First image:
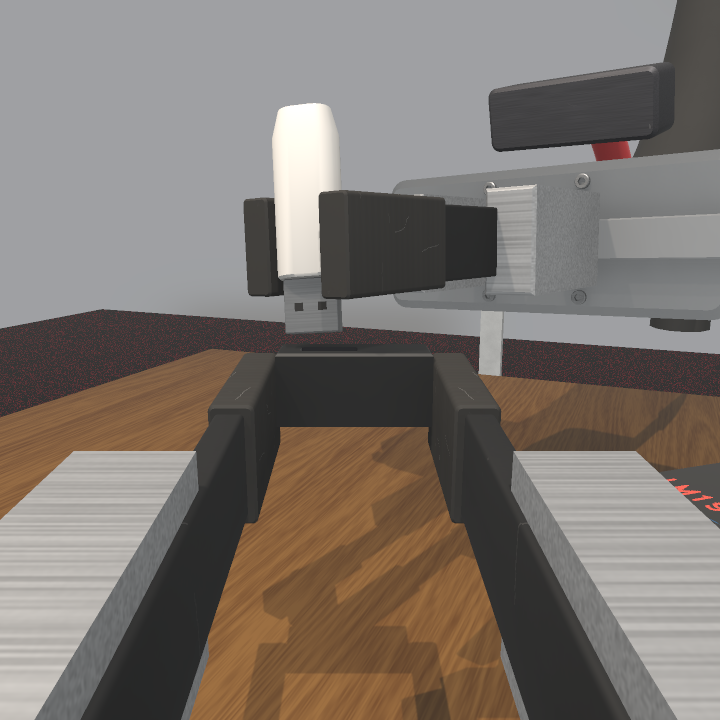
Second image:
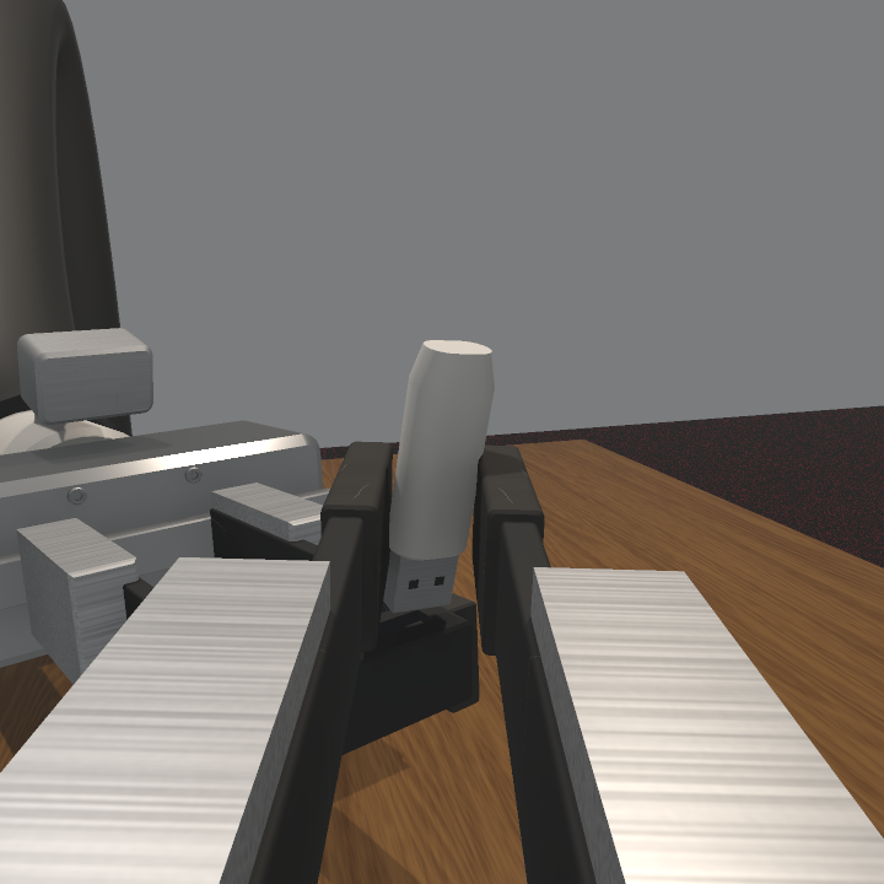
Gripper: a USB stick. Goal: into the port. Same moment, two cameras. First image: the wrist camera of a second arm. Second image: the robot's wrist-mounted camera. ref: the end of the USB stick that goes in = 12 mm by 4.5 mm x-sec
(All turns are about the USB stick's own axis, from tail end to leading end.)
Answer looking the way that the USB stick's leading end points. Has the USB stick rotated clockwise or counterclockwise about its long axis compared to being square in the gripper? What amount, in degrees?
27.7° counterclockwise

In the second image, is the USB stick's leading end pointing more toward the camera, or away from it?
away

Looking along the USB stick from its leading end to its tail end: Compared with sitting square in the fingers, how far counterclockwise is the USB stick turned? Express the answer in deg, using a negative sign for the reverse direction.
-27.7

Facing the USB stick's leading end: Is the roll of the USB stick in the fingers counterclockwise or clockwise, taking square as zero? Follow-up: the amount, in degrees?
27.7° clockwise

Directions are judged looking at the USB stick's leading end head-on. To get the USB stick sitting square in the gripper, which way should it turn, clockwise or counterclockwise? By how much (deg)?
27.7° counterclockwise
